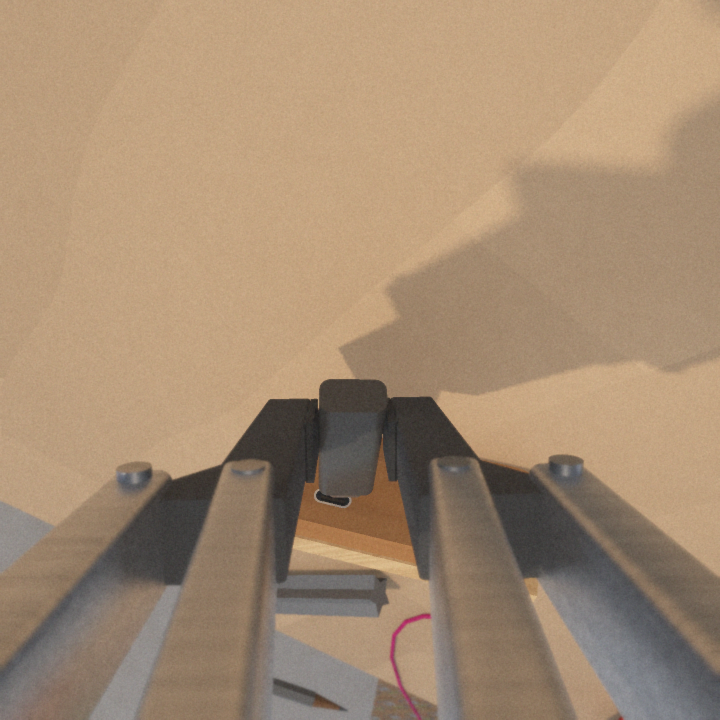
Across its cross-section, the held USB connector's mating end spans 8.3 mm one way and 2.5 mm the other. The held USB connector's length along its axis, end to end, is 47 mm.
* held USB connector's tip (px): (345, 493)
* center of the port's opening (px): (332, 497)
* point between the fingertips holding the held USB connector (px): (350, 424)
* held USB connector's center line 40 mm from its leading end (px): (351, 414)
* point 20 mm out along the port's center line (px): (333, 457)
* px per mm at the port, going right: 3.8
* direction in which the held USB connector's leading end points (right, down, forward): [-0.05, 0.58, 0.81]
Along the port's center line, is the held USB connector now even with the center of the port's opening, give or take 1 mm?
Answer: no
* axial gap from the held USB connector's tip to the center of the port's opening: 4.9 mm
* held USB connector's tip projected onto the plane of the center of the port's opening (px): (344, 502)
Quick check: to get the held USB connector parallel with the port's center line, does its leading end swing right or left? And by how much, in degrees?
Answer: right, 1°
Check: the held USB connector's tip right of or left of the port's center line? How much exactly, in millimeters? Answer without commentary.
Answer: right, 3.2 mm
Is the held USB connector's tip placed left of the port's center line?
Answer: no
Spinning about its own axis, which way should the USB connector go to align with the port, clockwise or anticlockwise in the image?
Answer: It should go clockwise.
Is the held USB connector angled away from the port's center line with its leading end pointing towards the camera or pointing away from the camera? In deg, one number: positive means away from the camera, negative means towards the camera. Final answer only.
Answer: 5
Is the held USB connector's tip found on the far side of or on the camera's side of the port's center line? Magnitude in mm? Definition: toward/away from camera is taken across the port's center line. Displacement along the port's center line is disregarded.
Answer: camera's side, 1.2 mm
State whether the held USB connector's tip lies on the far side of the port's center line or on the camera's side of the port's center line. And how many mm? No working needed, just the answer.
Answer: camera's side, 1.2 mm
